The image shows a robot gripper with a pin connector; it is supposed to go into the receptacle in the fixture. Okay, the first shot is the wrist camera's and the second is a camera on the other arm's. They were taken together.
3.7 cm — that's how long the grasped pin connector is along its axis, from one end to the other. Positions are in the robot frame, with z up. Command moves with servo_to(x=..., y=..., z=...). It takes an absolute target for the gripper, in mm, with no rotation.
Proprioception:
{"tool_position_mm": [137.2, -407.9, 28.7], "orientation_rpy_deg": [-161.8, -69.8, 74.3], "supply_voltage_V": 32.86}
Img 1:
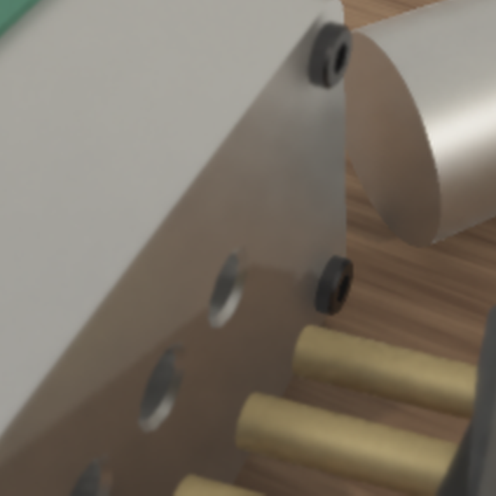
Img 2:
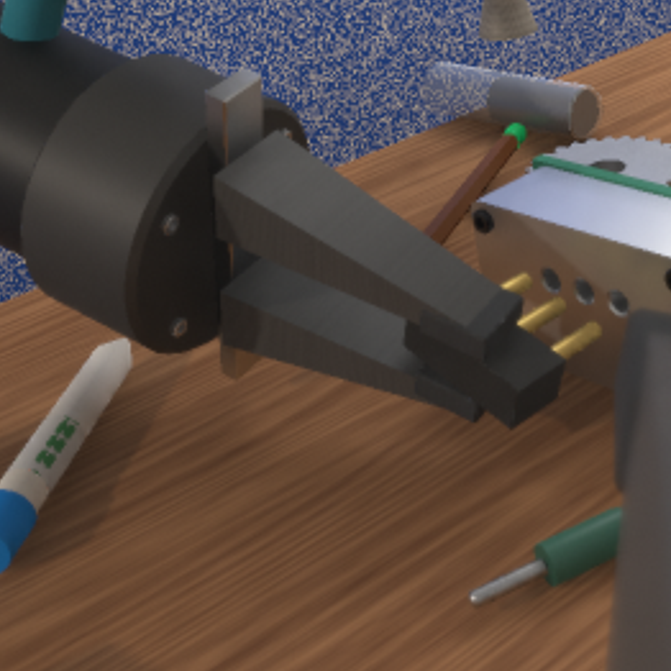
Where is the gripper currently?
[137.2, -407.9, 28.7]

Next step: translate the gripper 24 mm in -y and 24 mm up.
servo_to(x=137.2, y=-431.9, z=52.7)
